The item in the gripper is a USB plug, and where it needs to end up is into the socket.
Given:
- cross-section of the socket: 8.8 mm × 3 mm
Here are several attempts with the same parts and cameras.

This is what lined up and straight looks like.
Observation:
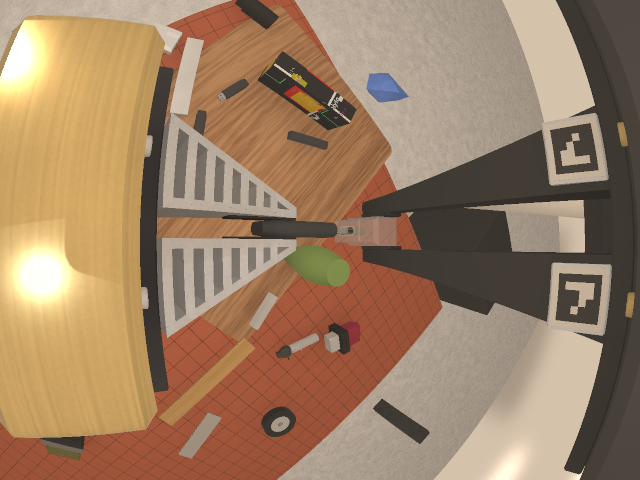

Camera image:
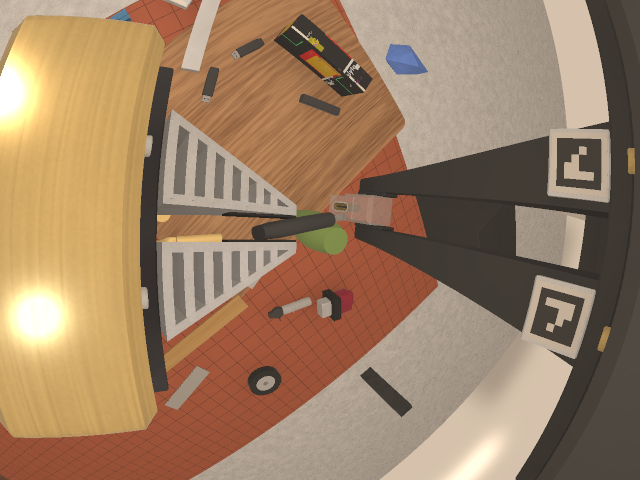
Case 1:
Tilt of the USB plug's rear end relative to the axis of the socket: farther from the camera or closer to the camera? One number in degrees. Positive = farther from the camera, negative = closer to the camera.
-6
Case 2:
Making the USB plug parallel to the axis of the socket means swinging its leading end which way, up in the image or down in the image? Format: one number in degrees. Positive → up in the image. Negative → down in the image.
-10
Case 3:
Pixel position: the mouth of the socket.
(340, 206)
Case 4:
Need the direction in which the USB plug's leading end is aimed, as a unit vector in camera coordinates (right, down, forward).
[0.74, -0.19, 0.64]

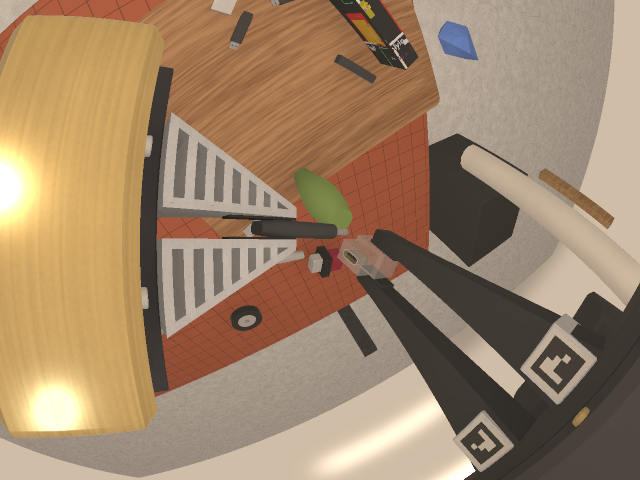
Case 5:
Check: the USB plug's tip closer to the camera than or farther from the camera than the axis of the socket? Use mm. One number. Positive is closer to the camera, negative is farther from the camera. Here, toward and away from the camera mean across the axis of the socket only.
1.6
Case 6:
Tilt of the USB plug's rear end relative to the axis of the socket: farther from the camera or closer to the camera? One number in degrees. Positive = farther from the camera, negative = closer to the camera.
0
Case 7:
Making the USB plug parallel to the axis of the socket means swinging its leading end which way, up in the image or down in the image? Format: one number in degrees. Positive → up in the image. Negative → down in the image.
1
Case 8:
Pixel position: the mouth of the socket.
(350, 257)
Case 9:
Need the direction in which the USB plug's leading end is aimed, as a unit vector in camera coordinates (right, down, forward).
[0.80, 0.02, 0.60]

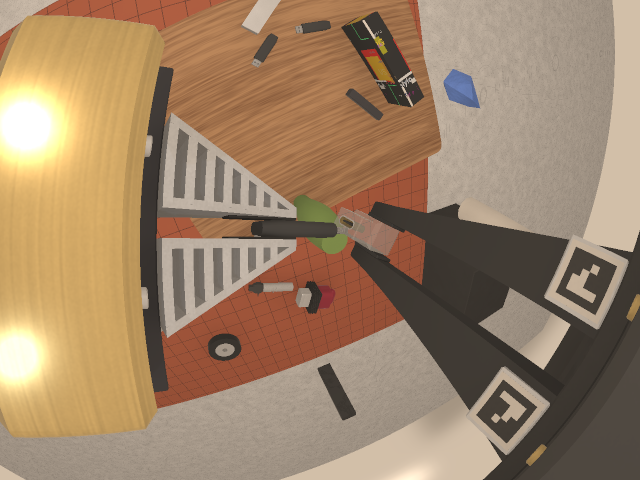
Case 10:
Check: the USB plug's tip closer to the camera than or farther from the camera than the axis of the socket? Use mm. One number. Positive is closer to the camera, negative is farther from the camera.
-0.5
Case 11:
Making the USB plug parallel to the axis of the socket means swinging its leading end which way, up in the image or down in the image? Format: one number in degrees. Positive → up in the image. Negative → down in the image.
-13
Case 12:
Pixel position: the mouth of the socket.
(346, 222)
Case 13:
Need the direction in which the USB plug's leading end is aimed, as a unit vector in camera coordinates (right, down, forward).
[0.79, 0.00, 0.61]

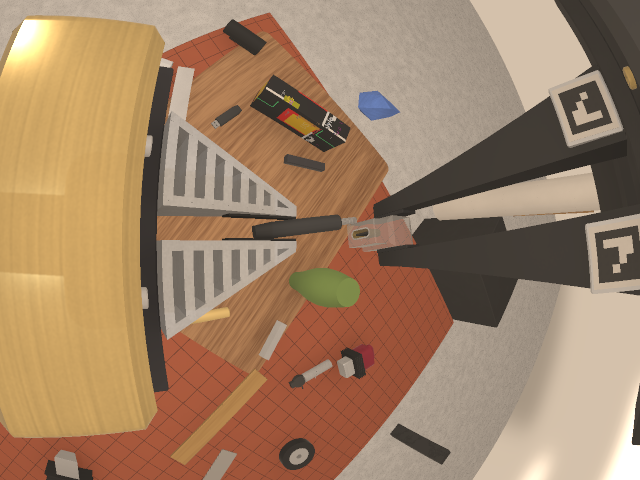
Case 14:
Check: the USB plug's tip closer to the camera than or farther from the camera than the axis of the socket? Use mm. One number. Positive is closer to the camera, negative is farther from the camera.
-1.5
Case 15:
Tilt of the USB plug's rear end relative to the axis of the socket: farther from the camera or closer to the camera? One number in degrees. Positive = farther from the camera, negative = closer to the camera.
17
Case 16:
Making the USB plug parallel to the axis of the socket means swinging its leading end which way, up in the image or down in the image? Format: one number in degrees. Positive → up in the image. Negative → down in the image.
-9
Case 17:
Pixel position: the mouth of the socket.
(360, 233)
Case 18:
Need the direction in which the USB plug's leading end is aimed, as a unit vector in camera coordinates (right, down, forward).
[0.93, -0.13, 0.33]

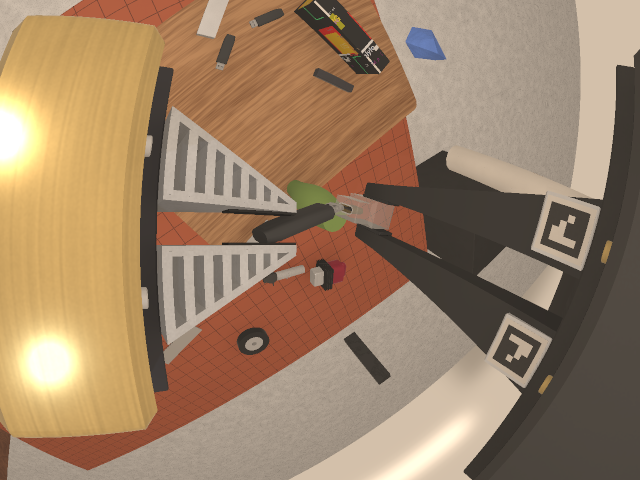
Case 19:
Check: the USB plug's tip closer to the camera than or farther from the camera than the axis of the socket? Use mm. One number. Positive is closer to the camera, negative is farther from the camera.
4.9
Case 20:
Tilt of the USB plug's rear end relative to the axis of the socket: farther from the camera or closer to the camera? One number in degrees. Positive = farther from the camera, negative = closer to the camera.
-6
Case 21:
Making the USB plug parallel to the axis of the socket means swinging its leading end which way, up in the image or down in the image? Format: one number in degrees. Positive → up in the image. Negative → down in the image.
-19
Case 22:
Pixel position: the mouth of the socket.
(345, 208)
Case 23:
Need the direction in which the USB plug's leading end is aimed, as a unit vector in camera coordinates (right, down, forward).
[0.72, -0.34, 0.61]

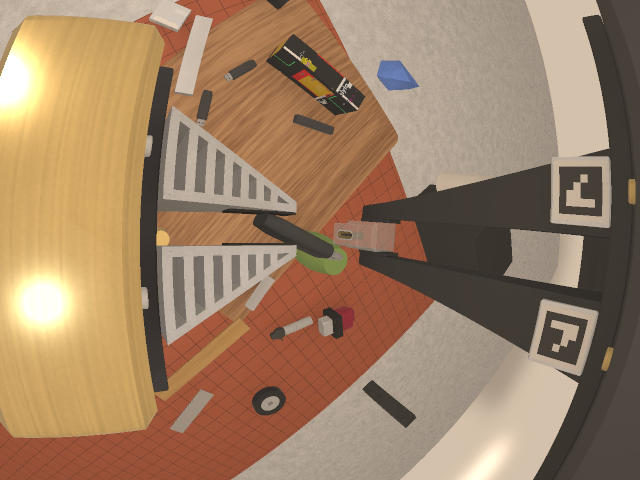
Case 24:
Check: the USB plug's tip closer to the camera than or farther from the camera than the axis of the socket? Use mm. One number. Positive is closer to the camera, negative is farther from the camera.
-0.6
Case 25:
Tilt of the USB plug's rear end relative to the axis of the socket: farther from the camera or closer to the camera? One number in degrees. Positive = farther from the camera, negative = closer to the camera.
-4
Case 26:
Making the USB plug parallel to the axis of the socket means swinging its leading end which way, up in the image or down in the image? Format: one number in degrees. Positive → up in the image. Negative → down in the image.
21
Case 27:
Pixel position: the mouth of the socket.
(344, 234)
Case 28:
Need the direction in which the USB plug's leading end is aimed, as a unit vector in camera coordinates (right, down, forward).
[0.70, 0.37, 0.61]
